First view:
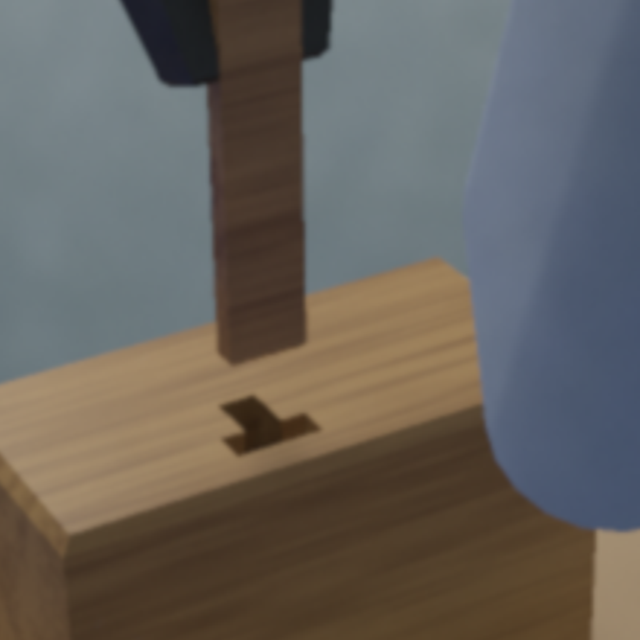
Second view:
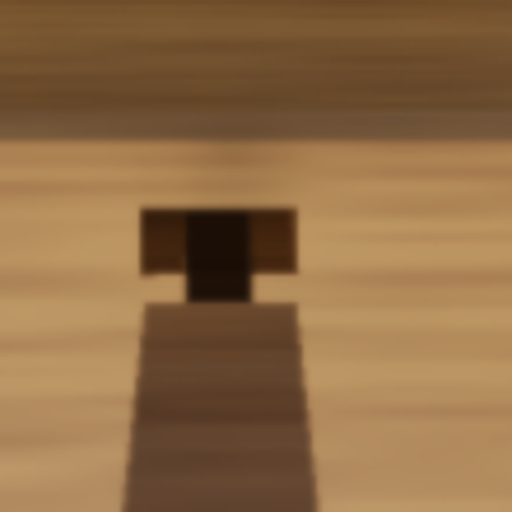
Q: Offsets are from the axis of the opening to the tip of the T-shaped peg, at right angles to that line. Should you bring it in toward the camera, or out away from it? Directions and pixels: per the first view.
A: In toward the camera
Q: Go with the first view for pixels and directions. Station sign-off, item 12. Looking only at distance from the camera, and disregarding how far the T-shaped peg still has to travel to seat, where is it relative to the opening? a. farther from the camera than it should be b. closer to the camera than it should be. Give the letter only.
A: a
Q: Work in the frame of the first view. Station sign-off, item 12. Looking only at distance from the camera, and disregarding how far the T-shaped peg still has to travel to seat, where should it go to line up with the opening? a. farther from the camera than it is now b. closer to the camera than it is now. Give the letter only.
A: b
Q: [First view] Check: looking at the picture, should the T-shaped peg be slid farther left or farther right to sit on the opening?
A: Farther right
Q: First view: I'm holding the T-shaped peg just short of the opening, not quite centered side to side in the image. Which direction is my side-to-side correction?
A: Rightward.
